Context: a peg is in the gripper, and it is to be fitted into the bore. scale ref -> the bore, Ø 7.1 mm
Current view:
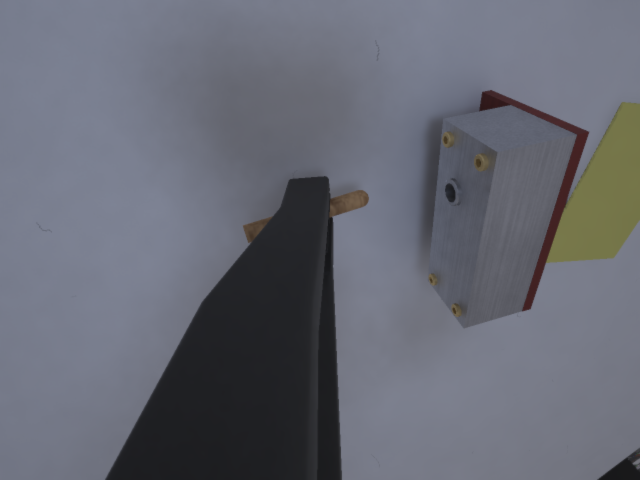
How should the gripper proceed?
Tilt the peg's back end 4° up in the image, pivoting on its tip. Shift the peg 6 mm down in the image and 9 mm towards the camera. Then slide it straight in.
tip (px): (368,196)
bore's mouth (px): (450,192)
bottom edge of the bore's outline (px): (452,202)
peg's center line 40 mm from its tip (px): (263,228)
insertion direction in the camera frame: [0.96, -0.23, 0.16]
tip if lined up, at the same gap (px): (378,209)
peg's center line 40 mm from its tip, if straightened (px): (260,220)
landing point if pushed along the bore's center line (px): (436,180)
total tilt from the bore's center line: 4°
